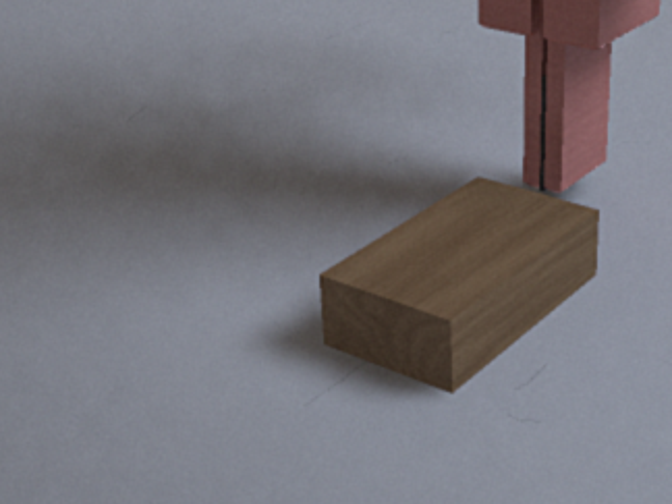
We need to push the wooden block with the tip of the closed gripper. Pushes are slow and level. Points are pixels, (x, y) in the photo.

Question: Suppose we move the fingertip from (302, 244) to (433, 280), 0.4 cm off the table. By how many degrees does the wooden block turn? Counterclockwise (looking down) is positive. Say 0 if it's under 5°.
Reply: 0
